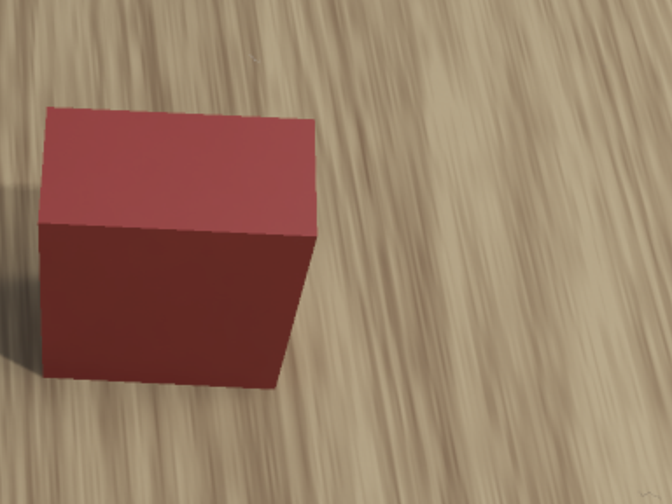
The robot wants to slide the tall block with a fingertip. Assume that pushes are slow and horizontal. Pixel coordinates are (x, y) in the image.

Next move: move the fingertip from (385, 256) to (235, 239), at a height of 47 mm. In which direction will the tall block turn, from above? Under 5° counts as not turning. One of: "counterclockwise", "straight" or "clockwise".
straight
